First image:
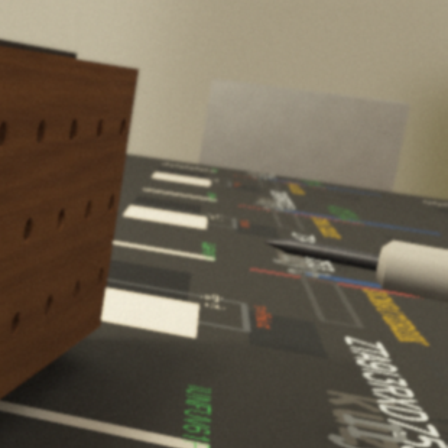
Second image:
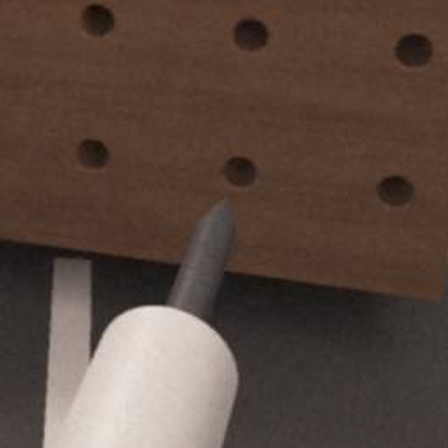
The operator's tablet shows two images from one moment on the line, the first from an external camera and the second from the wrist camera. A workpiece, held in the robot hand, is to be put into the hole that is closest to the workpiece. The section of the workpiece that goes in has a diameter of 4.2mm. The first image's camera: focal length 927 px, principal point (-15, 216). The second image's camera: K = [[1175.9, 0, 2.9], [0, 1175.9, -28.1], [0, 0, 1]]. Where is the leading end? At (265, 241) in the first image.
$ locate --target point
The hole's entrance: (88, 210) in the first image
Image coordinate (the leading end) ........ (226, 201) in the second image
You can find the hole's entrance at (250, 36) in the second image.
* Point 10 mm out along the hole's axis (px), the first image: (122, 217)
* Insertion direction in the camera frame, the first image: [-0.91, -0.18, 0.38]

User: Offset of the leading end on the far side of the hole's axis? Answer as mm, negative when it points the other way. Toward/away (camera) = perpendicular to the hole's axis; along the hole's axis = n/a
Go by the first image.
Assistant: 0.0
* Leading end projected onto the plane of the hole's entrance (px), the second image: (250, 33)
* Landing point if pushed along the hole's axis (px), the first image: (88, 208)

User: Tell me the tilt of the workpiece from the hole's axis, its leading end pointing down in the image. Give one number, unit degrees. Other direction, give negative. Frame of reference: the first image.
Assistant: -0.3

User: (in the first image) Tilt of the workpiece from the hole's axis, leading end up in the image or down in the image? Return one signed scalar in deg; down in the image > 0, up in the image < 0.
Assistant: -0.3
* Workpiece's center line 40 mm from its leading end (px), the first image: (429, 273)
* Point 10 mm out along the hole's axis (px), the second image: (246, 63)
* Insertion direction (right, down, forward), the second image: [0.25, -0.33, 0.91]
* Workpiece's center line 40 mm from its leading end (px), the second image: (142, 437)

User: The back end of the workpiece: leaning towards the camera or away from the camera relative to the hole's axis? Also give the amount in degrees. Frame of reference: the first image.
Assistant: Towards, 5.8°

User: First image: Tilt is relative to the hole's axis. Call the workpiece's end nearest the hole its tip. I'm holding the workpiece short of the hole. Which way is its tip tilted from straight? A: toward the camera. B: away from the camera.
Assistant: B
